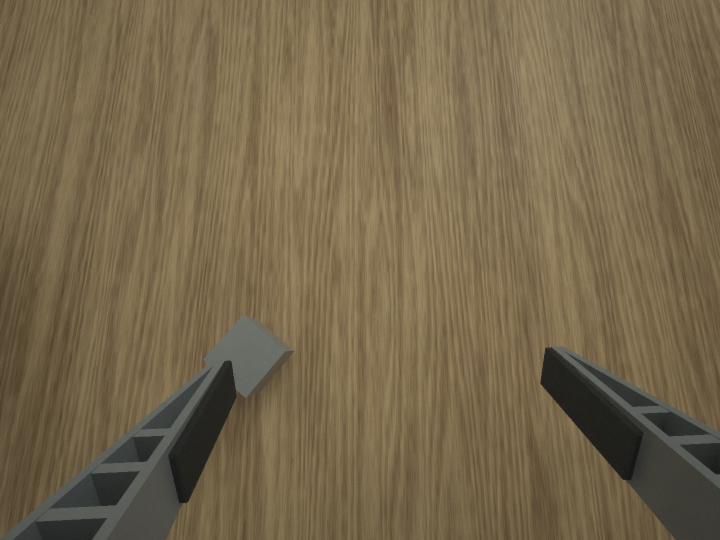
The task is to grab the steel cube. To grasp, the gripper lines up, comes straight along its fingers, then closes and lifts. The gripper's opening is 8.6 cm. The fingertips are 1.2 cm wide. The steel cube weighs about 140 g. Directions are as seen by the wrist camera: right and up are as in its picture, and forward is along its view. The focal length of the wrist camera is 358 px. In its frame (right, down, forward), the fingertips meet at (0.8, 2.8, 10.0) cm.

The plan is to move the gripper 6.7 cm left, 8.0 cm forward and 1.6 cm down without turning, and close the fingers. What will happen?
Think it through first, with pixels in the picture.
Open fingertips: (157, 361) and (329, 354)
Their height above the table: 1.0 cm
Way in: clear.
The fingers overlap it by 2.3 cm from their tips.
Width at the pads: 3.6 cm
Once gripped, the pads press on it head-on.
Weight: about 140 g
Center of mass: (252, 355)
The pads can hold that.
Answer: It's held firmly, and lifts cleanly.

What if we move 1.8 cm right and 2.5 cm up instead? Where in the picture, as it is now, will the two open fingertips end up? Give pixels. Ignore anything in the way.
(300, 289) and (606, 278)

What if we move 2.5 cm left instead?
(145, 378) and (454, 365)

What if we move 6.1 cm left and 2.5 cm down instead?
(13, 470) and (325, 455)

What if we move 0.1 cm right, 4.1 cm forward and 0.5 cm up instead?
(273, 333) and (490, 324)

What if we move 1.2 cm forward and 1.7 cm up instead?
(248, 312) and (522, 301)

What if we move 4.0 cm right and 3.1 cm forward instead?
(374, 352) and (608, 343)
